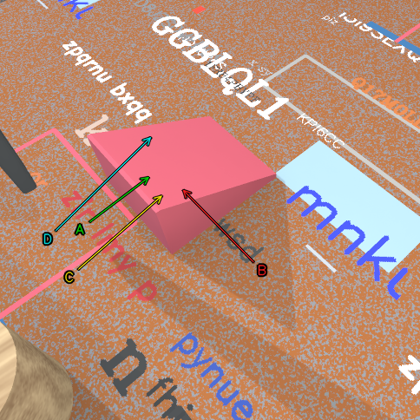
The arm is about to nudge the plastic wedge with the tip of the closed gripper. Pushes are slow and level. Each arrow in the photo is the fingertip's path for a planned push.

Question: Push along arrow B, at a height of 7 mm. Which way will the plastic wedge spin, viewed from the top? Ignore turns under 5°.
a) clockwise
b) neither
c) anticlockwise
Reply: b
